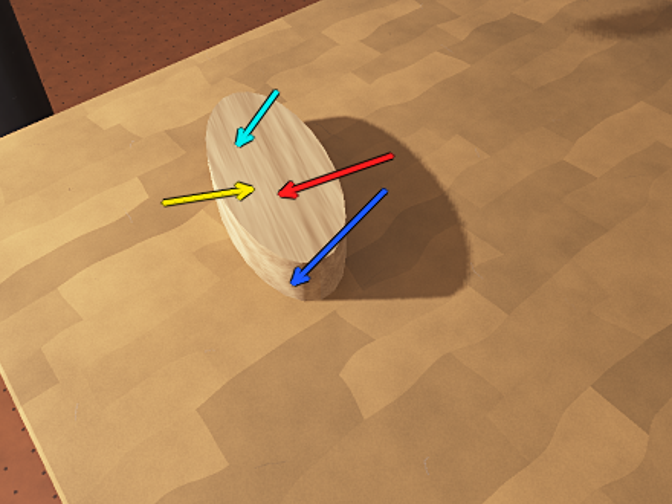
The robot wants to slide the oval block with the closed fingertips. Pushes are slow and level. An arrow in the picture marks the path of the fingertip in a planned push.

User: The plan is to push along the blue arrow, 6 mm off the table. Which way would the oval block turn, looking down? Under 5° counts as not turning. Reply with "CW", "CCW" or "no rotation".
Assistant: CW
